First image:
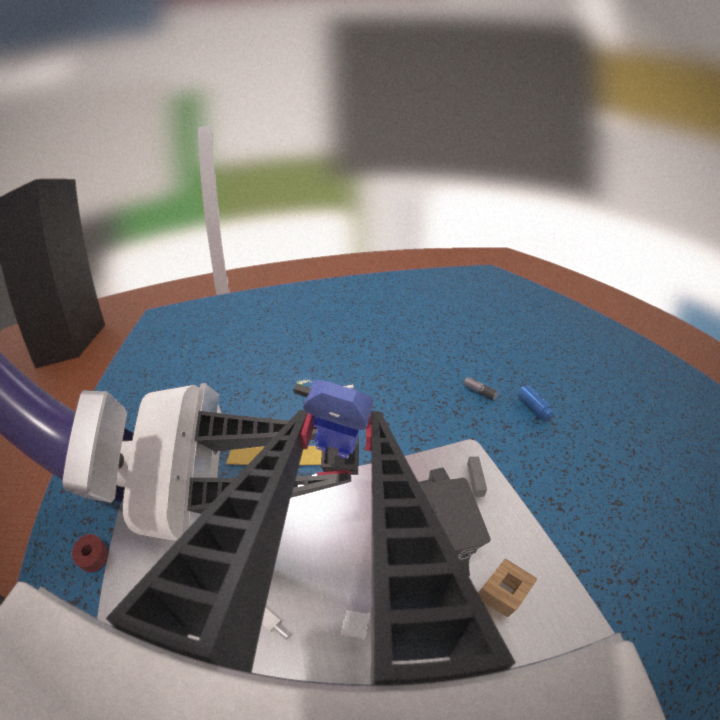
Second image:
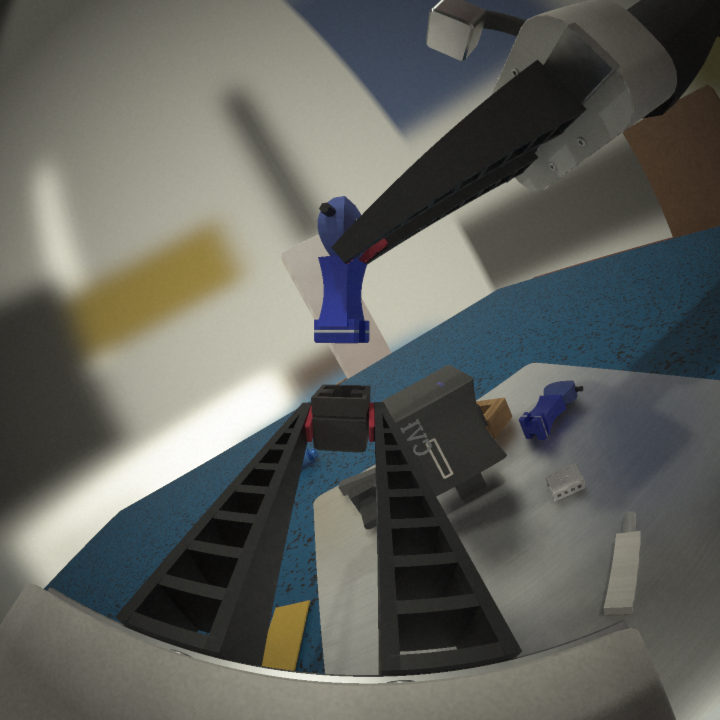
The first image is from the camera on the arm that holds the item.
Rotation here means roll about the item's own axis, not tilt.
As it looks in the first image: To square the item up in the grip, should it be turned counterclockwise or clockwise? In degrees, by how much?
15.3° counterclockwise

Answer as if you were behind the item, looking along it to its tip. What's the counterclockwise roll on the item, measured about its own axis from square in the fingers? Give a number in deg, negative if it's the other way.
-15.3

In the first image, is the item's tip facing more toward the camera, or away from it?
Away
